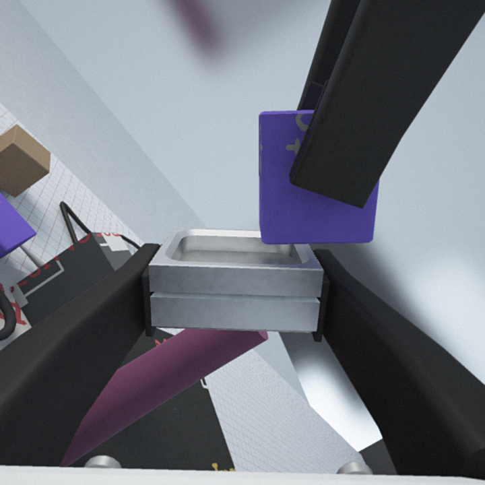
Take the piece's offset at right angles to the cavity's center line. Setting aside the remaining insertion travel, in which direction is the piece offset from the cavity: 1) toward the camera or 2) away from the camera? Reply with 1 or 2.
2

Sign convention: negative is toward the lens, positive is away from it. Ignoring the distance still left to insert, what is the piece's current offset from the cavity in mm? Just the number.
3

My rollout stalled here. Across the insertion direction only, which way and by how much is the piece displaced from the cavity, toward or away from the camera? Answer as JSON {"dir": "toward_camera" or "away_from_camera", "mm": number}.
{"dir": "away_from_camera", "mm": 3}

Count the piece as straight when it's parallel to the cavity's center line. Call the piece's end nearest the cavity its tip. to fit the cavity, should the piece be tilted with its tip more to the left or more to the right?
left

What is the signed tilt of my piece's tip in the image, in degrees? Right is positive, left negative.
3°

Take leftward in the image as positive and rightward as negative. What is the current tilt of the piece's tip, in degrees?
-3°

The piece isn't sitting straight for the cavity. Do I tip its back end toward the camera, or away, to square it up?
Away

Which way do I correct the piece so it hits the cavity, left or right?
left

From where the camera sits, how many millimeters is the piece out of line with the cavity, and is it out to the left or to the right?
27 mm, to the right

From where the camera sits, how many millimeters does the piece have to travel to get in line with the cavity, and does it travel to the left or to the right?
27 mm, to the left
